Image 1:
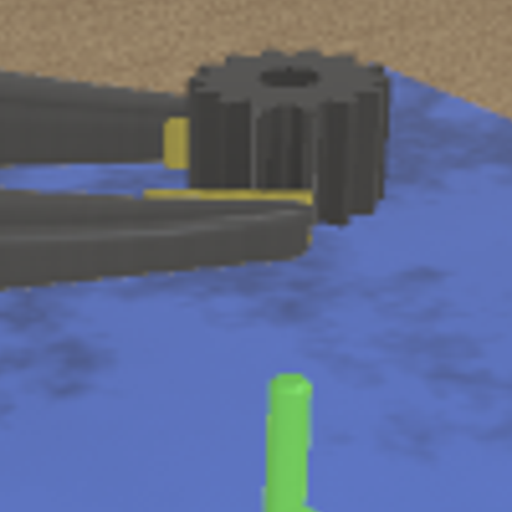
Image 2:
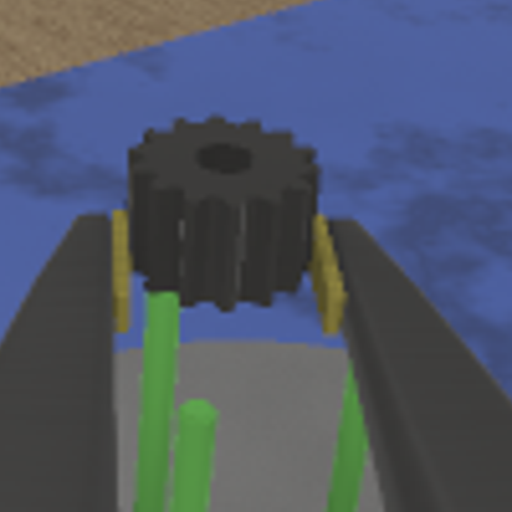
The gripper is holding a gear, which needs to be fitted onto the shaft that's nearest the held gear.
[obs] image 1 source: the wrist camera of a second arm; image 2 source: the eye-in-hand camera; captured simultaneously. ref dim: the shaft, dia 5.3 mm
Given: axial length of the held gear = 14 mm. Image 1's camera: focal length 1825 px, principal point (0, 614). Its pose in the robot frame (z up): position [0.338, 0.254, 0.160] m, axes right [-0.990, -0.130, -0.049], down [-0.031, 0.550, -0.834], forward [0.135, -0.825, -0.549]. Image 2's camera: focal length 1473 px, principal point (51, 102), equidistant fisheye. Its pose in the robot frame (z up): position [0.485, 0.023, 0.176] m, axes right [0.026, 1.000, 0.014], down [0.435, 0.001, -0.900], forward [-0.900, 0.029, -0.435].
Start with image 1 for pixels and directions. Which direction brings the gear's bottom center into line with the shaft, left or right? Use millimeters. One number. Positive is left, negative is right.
-1.5
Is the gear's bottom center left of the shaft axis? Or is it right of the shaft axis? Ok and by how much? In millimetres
left, 1.5 mm
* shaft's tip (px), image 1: (290, 379)
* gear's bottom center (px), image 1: (284, 197)
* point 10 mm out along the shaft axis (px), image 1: (293, 304)
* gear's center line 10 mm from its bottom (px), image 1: (287, 112)
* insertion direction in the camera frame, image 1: [0.05, 0.83, 0.55]
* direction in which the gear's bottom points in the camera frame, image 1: [0.05, 0.83, 0.55]
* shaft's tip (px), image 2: (197, 408)
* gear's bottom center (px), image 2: (217, 260)
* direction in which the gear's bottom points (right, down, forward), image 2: [-0.01, 0.90, 0.43]
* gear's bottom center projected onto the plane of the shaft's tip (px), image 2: (203, 415)
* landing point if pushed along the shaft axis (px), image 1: (277, 381)
